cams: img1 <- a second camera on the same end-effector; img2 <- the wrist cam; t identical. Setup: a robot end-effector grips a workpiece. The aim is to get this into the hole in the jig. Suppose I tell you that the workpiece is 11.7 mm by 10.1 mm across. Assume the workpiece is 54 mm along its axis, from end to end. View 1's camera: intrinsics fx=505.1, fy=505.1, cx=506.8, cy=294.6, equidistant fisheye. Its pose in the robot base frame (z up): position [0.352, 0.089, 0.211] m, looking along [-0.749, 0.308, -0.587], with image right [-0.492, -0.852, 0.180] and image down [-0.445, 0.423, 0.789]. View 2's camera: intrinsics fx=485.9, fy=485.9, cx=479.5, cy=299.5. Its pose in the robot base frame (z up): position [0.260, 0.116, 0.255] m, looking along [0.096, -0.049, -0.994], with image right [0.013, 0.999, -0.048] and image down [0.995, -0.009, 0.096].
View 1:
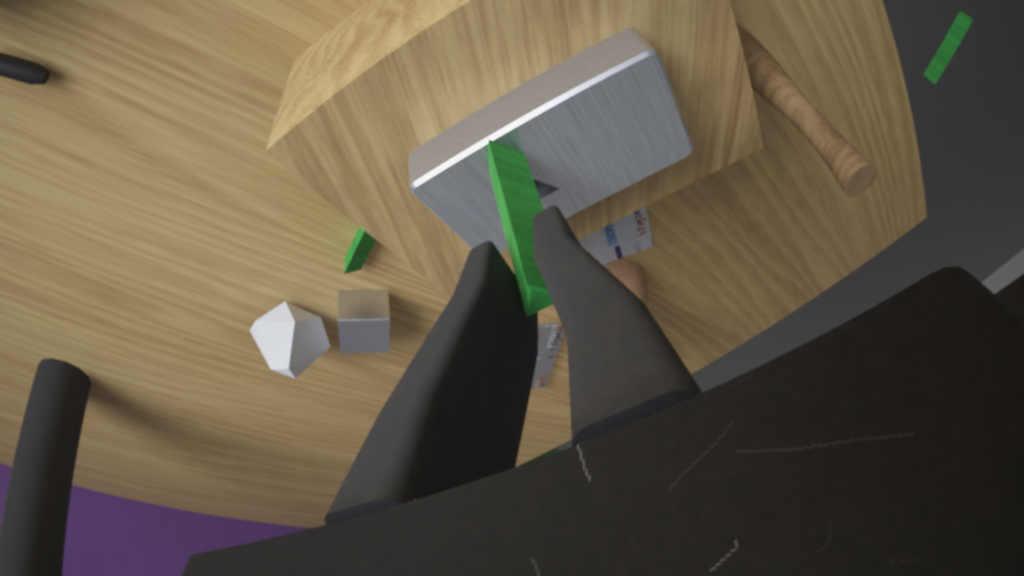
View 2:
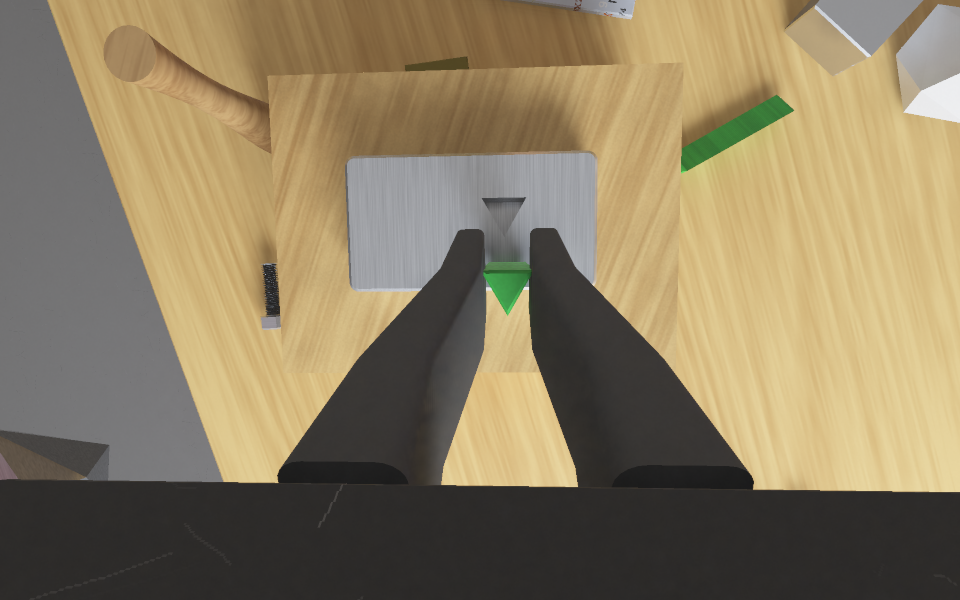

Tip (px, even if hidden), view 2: [507, 272]
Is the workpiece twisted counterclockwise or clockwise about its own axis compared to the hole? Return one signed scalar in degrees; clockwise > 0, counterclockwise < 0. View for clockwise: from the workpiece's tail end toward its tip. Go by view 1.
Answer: 0
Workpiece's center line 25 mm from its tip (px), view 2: [507, 277]
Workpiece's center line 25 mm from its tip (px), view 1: [516, 211]
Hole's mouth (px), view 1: [534, 191]
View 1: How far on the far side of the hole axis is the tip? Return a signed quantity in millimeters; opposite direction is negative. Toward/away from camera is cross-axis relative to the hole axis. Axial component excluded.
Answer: -18.8
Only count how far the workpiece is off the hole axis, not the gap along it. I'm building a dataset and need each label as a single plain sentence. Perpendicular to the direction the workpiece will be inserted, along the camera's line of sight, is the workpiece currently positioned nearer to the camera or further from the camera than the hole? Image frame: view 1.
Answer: It is positioned nearer to the camera.
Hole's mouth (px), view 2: [504, 210]
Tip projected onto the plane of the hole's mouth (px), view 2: [507, 272]
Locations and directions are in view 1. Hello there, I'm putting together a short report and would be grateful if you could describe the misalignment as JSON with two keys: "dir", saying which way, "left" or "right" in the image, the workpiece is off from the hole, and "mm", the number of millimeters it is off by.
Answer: {"dir": "left", "mm": 6.3}
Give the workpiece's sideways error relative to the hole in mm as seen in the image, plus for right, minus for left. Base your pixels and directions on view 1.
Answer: -6.3 mm
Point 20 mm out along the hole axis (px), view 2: [504, 204]
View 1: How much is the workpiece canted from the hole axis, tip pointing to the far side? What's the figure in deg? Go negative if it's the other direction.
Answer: 1
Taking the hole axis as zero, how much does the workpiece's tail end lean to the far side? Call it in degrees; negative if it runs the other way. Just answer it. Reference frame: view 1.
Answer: -1
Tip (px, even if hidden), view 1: [499, 152]
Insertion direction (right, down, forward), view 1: [-0.18, -0.79, 0.59]
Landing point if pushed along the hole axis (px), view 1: [499, 152]
